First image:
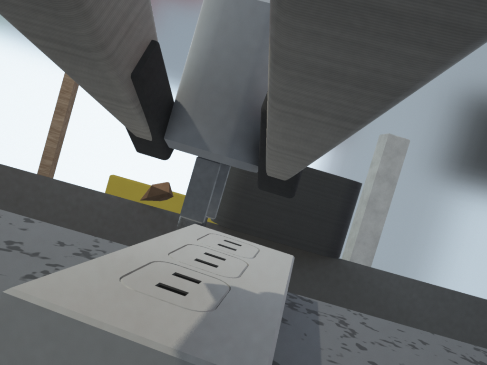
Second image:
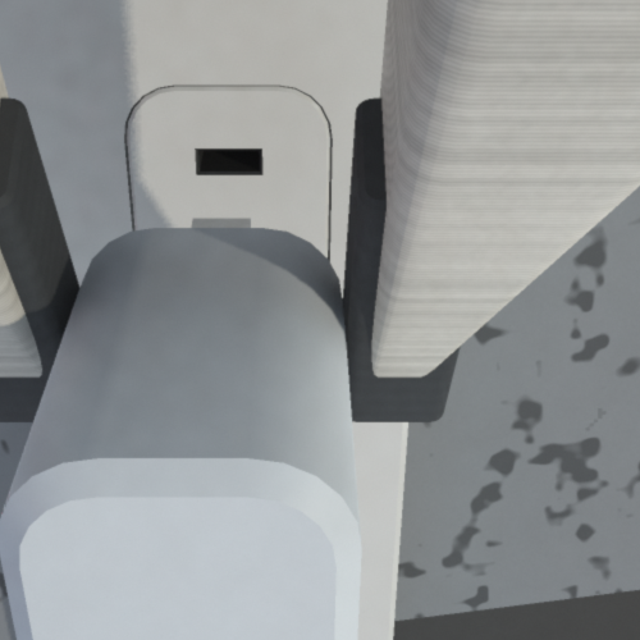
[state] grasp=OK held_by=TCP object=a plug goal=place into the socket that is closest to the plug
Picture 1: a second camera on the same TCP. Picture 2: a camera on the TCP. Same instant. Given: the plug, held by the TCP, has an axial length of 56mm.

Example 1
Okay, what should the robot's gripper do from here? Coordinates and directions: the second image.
It's lined up and straight, so push it straight in.
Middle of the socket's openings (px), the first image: (179, 283)
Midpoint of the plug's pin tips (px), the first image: (198, 218)
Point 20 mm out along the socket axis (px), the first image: (200, 212)
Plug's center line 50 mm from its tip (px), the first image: (251, 37)
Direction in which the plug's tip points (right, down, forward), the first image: [-0.28, 0.96, 0.04]
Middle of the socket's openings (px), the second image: (230, 210)
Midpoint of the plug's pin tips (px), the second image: (224, 275)
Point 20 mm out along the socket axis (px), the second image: (222, 281)
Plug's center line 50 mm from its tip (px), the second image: (189, 571)
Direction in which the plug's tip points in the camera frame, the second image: [0.00, -0.57, 0.82]
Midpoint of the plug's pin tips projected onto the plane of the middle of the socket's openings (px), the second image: (231, 210)
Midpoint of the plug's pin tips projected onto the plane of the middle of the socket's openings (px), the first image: (179, 283)
